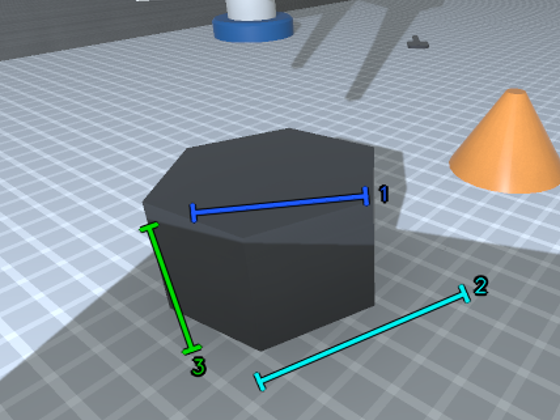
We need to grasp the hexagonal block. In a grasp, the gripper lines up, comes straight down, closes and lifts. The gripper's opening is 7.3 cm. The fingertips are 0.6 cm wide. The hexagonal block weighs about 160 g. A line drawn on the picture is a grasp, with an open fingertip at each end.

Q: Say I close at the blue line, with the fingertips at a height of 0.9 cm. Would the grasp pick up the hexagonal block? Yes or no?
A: No
